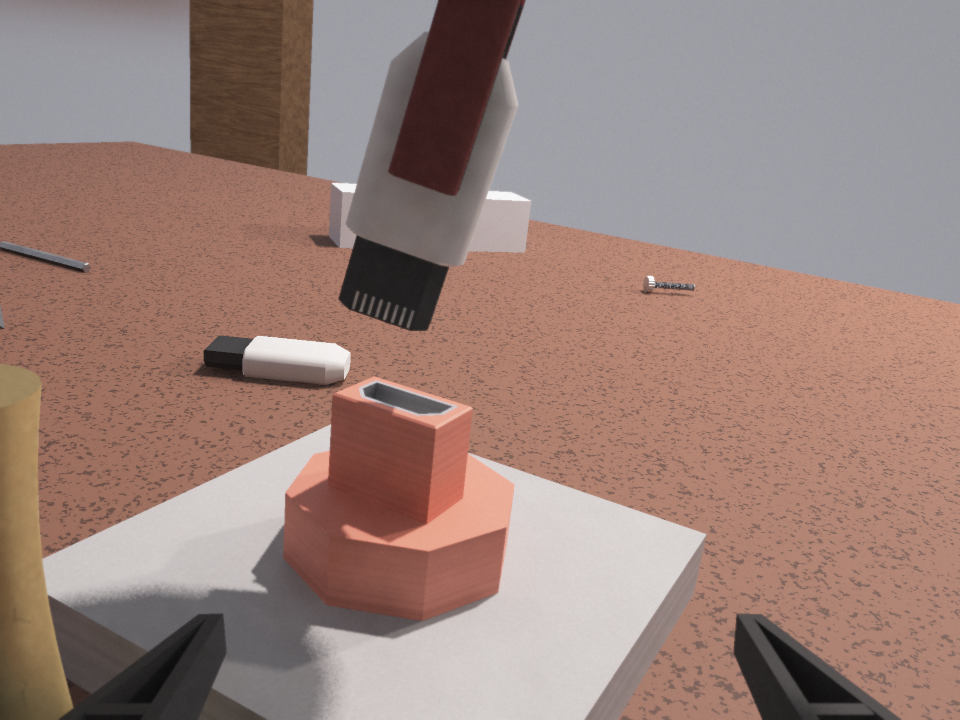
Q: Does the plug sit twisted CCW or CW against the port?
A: It sits twisted 25° CCW.
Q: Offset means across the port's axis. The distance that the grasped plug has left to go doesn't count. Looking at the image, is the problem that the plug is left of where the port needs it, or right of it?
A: It's left of it.
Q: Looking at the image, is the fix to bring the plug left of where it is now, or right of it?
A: The fix is to bring it right.
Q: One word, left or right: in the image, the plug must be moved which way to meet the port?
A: right
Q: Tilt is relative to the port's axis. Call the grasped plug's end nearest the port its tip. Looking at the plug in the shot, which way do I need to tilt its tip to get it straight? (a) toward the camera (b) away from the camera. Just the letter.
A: a
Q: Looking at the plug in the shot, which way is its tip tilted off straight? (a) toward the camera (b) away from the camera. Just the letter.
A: b
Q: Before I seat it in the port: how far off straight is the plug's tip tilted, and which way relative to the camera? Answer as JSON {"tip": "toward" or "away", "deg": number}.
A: {"tip": "away", "deg": 5}
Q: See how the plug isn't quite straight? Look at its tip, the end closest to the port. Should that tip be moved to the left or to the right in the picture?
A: Right
